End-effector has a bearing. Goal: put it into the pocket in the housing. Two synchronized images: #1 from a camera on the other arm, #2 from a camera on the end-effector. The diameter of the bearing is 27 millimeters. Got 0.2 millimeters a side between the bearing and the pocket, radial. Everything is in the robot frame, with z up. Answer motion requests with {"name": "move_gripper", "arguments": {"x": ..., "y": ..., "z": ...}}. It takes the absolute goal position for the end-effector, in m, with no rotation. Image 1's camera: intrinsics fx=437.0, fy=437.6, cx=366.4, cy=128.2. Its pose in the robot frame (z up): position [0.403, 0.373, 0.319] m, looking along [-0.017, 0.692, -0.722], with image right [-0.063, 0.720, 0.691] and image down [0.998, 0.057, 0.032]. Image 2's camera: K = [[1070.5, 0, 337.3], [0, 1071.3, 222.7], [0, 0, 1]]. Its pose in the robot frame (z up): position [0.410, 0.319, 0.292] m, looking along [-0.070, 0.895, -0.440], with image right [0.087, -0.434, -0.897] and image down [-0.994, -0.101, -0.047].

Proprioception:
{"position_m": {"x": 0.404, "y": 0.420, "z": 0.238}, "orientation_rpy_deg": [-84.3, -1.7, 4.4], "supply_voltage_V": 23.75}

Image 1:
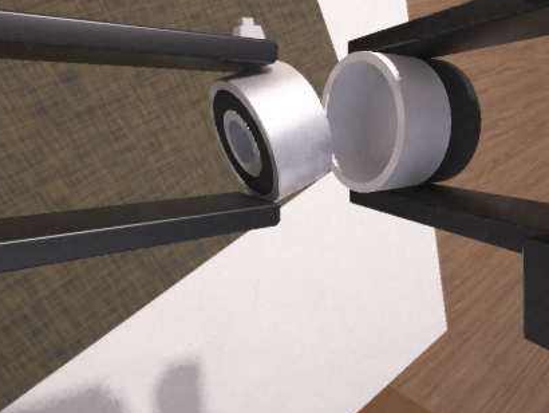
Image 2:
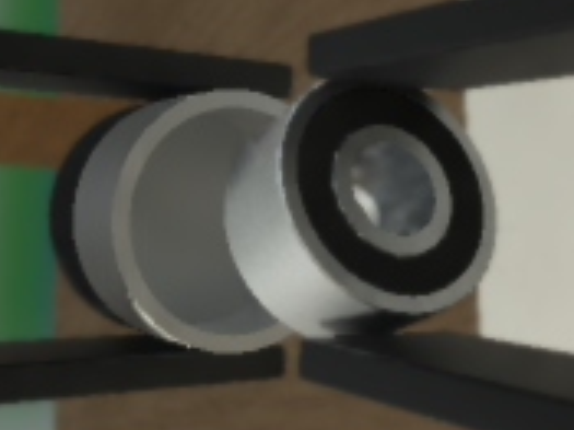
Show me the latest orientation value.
[-84.3, -1.7, 4.4]
